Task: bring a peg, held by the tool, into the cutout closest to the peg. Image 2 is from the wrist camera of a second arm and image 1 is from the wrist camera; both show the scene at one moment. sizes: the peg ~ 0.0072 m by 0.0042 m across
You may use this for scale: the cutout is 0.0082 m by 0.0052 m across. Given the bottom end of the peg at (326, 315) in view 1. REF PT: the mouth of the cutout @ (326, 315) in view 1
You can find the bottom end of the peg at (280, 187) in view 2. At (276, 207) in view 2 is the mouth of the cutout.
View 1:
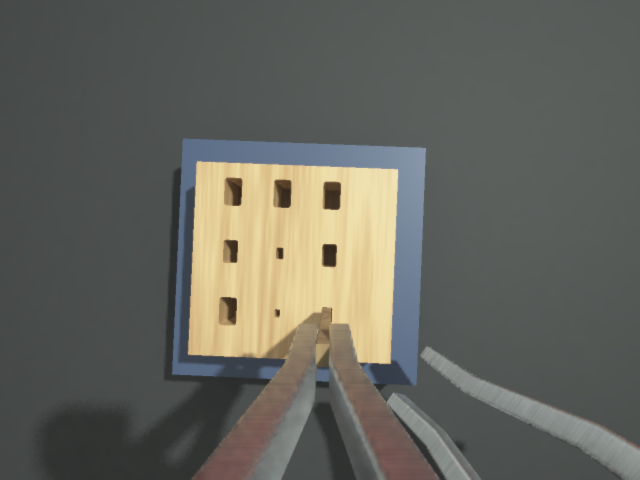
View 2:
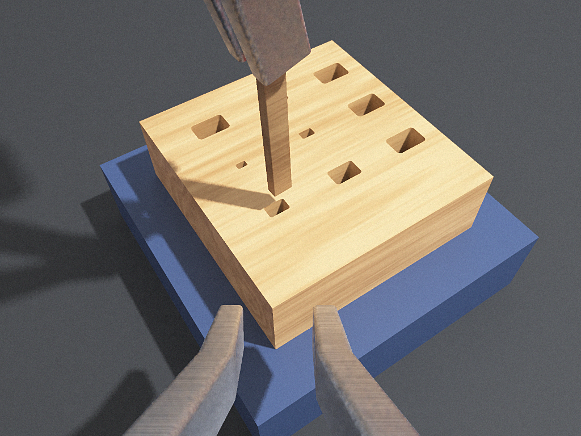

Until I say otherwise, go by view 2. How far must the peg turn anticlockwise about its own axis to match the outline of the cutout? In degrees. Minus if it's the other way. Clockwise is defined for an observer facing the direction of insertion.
-2.4
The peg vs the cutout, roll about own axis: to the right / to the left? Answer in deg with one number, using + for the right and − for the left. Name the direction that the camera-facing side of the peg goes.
2.4
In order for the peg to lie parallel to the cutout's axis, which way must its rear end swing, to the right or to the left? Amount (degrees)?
right, 1.5 degrees
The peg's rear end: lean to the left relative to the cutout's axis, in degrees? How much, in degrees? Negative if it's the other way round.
1.5
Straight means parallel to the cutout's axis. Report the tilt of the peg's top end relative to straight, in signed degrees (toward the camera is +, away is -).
+1.9°
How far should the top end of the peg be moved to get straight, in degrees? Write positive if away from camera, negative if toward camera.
+1.9°
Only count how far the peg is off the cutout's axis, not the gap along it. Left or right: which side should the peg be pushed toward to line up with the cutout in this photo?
left
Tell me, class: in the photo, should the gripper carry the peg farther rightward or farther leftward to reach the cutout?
It should carry it farther leftward.
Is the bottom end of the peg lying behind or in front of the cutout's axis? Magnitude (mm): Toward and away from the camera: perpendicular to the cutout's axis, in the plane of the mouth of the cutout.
behind, 1 mm
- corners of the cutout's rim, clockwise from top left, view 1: (321, 307), (332, 307), (331, 324), (321, 323)
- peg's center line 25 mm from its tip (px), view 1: (325, 325)
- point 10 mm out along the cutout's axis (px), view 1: (326, 318)
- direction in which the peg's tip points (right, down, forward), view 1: [0.00, -0.03, 1.00]
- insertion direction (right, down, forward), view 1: [0.01, 0.01, 1.00]
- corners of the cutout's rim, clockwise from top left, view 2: (262, 208), (282, 197), (290, 207), (270, 218)
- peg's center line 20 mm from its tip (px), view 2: (276, 147)
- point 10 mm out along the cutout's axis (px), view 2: (275, 189)
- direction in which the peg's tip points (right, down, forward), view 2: [0.03, 0.57, 0.82]
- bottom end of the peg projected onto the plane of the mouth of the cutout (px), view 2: (280, 206)
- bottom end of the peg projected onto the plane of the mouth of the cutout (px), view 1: (327, 312)
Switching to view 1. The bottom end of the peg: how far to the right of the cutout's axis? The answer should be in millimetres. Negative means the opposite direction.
0
